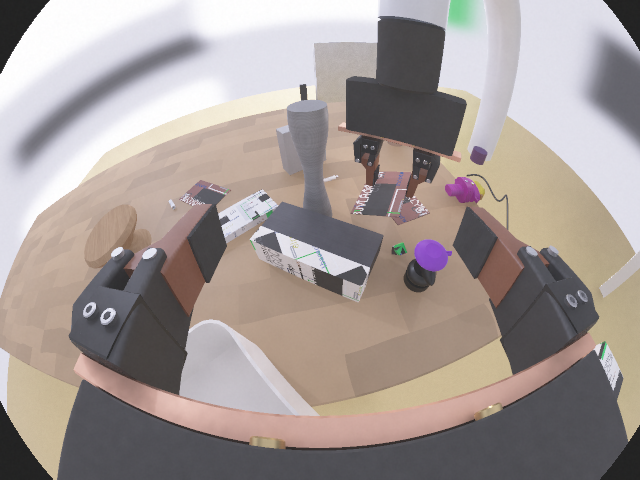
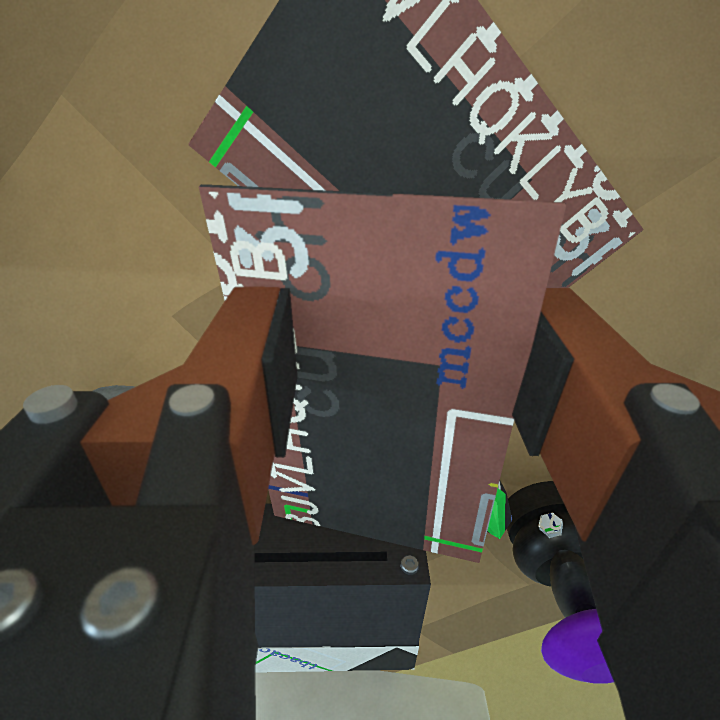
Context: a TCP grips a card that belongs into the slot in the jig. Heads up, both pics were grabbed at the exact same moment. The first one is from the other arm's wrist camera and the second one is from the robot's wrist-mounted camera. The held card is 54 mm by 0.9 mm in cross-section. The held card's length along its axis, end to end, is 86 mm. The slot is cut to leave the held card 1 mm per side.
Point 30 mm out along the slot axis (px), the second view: (284, 493)
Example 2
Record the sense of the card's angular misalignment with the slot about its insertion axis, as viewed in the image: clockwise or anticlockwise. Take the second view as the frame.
clockwise
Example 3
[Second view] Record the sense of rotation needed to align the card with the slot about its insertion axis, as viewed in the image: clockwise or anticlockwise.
anticlockwise
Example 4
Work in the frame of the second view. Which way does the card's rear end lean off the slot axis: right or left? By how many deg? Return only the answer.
Left, 2 degrees
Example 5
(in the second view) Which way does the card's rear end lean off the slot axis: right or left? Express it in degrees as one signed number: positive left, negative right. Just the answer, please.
2
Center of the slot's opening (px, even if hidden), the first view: (345, 227)
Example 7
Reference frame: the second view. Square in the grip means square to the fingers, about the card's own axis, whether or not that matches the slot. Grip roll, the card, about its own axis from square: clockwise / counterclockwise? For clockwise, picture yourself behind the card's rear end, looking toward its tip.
Clockwise
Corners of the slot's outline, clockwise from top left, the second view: (200, 553), (386, 551), (387, 560), (197, 563)
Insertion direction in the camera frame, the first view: [-0.44, 0.72, -0.54]
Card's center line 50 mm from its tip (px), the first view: (384, 187)
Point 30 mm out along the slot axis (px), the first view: (356, 209)
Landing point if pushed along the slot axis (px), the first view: (366, 229)
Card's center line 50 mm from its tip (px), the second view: (368, 386)
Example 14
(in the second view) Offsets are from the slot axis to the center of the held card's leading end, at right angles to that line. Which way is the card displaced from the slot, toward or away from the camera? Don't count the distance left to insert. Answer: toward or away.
toward
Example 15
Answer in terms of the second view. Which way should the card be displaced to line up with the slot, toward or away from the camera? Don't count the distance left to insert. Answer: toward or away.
away
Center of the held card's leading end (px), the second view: (371, 537)
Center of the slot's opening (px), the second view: (293, 557)
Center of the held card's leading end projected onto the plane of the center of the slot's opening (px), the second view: (369, 581)
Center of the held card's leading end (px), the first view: (373, 215)
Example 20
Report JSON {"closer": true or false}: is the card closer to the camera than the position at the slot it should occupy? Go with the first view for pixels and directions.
{"closer": true}
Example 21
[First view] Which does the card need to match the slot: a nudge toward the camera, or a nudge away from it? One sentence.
It needs a nudge away from the camera.
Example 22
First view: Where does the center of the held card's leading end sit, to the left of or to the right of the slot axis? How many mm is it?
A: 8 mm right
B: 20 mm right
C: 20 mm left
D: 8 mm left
B
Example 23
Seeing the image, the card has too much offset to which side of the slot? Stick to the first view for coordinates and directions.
The right
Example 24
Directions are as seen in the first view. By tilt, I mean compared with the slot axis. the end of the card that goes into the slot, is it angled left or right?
right
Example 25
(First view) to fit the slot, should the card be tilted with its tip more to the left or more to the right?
left
